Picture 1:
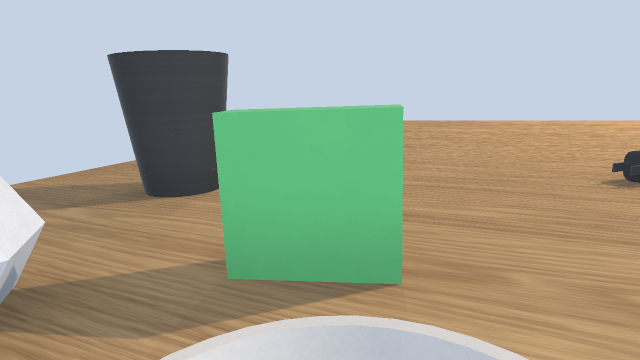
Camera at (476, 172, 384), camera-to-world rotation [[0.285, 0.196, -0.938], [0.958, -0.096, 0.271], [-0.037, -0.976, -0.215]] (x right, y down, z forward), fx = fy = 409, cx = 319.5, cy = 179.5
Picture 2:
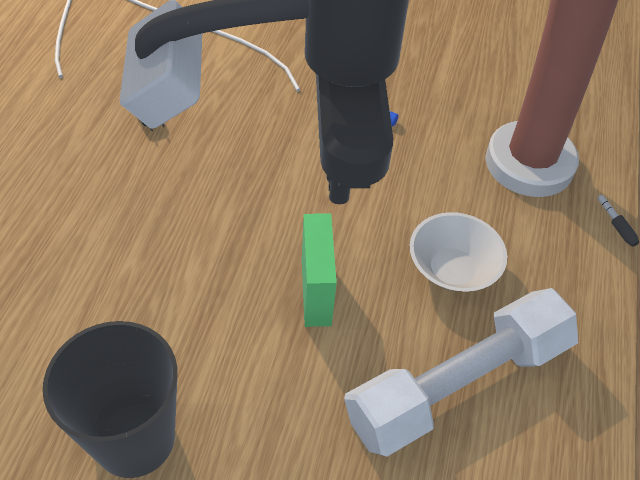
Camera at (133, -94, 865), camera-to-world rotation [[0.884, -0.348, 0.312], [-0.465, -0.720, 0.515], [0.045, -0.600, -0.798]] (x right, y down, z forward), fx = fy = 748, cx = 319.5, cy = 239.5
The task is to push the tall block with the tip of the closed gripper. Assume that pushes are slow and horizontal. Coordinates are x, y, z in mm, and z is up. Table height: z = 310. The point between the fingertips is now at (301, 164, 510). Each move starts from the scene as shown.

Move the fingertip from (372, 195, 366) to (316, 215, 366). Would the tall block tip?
Yes

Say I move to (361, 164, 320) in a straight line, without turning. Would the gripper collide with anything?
No.

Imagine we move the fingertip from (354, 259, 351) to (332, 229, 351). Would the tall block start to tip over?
No.

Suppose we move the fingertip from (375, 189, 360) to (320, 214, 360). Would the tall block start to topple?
Yes

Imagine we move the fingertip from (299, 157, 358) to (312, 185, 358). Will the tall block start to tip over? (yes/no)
no

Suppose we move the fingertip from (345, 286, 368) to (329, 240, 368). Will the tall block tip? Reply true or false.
false

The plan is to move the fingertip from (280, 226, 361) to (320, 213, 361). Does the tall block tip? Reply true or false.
true
